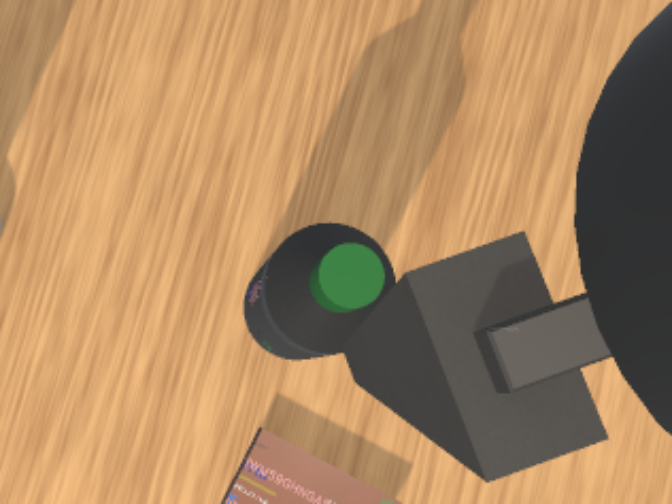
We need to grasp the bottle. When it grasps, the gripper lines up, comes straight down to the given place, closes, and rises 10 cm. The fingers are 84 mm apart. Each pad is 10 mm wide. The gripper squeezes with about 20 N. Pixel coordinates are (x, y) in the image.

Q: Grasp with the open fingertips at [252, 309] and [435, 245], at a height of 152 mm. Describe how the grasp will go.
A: It's held firmly, and lifts cleanly.
